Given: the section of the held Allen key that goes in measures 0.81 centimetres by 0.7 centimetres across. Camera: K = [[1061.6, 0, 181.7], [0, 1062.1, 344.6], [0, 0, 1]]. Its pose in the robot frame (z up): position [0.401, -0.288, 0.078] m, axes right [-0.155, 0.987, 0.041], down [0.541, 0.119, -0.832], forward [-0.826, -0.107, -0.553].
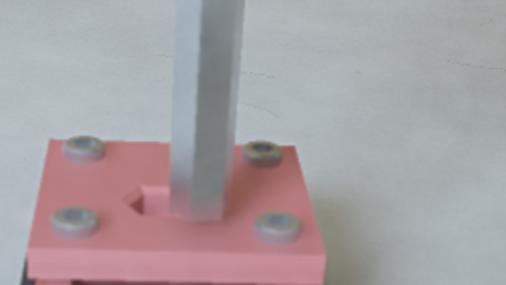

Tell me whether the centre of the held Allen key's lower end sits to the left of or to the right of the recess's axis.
Right
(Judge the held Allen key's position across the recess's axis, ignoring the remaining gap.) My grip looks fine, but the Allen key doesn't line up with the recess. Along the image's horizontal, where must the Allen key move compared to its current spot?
To the left of it.
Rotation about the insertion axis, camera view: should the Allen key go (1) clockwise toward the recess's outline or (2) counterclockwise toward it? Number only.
1
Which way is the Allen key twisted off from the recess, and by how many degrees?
Counterclockwise, 12°
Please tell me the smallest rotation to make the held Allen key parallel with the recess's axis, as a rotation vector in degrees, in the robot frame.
[0, -3, 0]
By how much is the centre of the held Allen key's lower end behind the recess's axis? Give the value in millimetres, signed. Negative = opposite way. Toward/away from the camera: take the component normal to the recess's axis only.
-5.3
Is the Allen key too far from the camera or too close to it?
Too close to the camera, by 5.3 mm.
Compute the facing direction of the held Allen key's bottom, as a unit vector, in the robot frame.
[-0.04, -0.01, -1.00]
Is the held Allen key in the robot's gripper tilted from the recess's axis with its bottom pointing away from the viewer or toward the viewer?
Away
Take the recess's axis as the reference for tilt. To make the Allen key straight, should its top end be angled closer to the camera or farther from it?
It should be angled farther from the camera.
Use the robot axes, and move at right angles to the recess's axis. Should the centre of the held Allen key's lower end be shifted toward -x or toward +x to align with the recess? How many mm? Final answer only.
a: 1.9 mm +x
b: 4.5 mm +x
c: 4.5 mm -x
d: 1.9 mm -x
c
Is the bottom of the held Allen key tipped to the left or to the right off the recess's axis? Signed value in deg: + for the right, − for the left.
0
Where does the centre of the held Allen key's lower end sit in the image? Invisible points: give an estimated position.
(199, 210)
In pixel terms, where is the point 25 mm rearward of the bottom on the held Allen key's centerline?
(209, 17)
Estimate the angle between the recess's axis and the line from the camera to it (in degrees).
64°
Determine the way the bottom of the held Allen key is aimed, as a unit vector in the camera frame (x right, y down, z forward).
[-0.04, 0.81, 0.59]
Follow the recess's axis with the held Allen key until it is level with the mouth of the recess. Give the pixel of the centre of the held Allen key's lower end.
(198, 220)
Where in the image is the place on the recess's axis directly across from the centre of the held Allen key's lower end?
(160, 191)
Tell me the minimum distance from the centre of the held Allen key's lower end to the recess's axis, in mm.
7.4 mm
